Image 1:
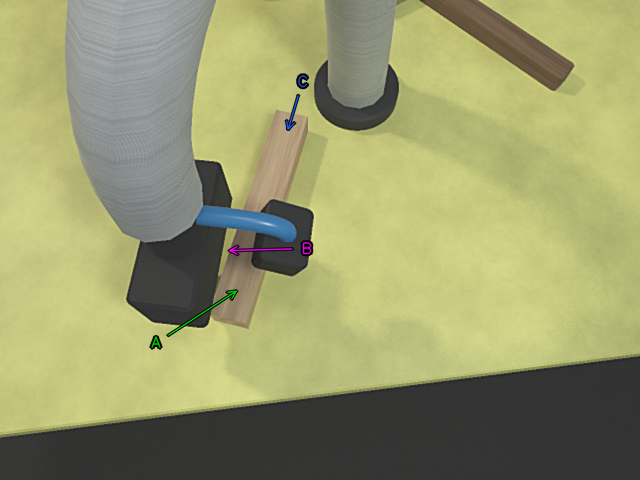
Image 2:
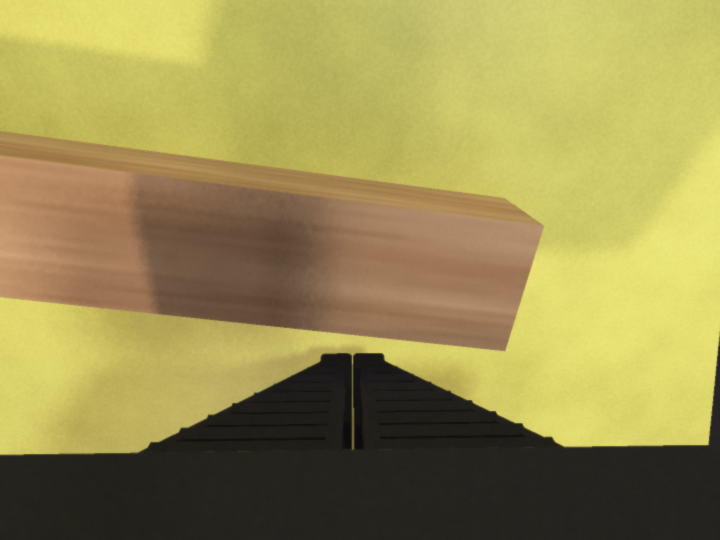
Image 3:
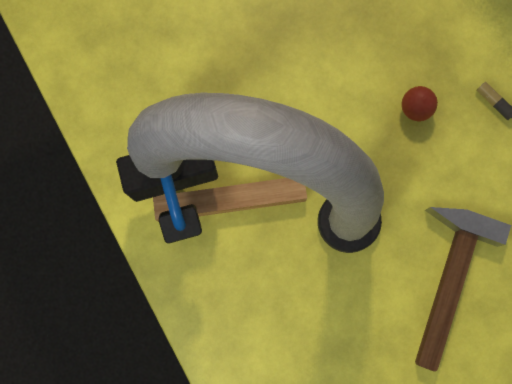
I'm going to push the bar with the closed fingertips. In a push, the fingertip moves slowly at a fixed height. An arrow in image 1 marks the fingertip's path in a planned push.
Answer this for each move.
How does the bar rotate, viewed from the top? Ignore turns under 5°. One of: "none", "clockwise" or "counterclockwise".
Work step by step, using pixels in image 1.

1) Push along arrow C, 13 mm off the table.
Center of mass: [263, 214]
Path: [298, 95] to [288, 129]
The line of the push goes through the center of mass.
That leaves almost no lever to turn it.
Answer: none
